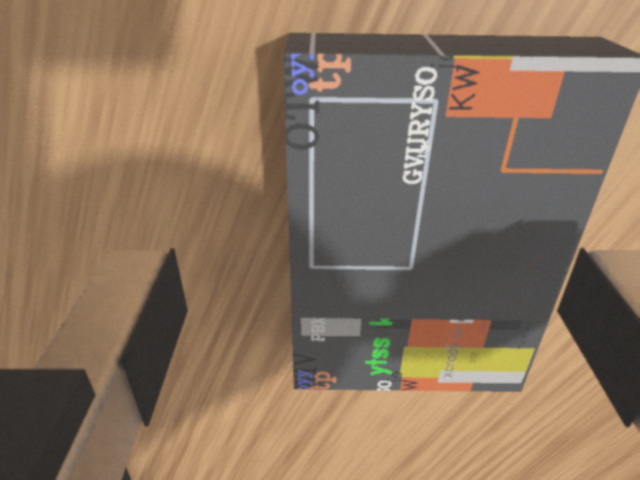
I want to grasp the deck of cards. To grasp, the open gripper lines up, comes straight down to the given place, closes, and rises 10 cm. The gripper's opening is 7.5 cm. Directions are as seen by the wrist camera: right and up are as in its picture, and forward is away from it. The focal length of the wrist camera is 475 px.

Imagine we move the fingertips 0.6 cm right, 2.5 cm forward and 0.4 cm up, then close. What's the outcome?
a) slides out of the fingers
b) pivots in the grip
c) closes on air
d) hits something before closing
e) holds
d
